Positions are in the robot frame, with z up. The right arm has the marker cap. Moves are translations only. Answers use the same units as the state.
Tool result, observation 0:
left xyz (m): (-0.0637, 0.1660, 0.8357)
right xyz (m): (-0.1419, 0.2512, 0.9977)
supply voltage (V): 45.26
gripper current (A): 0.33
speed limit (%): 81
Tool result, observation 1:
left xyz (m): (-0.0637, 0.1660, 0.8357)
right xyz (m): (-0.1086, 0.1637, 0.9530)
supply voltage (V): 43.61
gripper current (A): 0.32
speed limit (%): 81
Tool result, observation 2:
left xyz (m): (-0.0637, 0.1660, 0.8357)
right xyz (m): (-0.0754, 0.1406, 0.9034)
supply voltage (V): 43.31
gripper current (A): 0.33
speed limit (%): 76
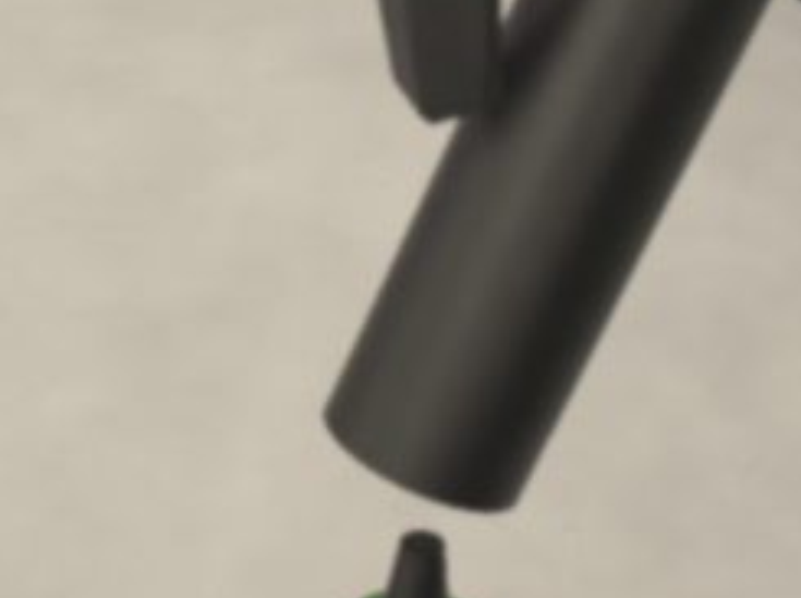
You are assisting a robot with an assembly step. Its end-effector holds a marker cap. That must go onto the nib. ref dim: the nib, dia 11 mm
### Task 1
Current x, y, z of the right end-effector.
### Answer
(-0.0754, 0.1406, 0.9034)
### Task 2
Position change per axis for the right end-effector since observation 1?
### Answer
(0.0332, -0.0231, -0.0496)
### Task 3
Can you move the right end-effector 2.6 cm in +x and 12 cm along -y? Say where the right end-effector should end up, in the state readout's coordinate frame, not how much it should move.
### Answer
(-0.0494, 0.0206, 0.9034)
